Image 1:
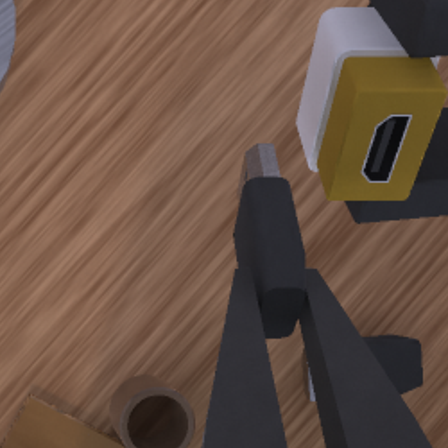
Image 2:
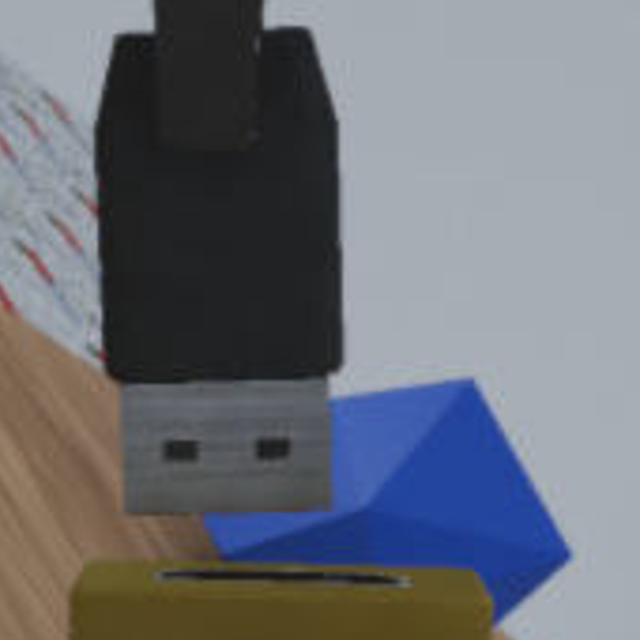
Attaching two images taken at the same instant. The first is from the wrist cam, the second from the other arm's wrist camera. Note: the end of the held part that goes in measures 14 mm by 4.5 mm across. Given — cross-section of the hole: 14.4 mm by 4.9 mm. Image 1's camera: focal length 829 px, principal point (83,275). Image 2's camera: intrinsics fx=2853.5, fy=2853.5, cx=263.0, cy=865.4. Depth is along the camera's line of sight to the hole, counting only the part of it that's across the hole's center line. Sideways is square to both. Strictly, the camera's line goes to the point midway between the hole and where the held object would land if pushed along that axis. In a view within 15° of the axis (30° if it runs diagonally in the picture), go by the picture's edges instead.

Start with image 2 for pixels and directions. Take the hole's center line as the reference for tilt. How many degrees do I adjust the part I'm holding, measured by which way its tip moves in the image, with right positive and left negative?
-3°

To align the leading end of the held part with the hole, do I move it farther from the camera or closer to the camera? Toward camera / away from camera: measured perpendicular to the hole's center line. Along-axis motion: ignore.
Closer

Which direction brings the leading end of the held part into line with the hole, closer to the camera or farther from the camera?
Closer

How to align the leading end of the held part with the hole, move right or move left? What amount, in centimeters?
Right, 0.34 cm

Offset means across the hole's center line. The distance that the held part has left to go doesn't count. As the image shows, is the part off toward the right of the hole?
No

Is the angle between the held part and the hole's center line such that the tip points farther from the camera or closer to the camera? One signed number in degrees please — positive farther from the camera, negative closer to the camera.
0
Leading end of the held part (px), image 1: (253,172)
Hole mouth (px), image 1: (384,149)
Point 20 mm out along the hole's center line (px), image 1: (415,229)
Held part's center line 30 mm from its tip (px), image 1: (278,307)
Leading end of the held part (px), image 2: (229,510)
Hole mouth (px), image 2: (281,576)
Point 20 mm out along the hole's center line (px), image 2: (289,237)
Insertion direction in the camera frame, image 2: [-0.02, 0.98, 0.22]
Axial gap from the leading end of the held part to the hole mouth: 0.17 cm
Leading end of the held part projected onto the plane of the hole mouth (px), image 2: (228,536)
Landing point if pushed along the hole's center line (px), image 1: (252,166)
